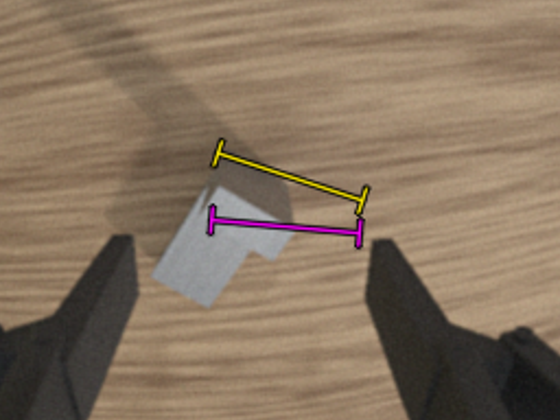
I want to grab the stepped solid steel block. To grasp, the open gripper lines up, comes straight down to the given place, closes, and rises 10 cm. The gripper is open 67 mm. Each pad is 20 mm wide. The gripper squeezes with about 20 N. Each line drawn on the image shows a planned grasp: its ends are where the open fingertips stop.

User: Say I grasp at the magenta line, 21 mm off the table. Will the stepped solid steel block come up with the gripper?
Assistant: No
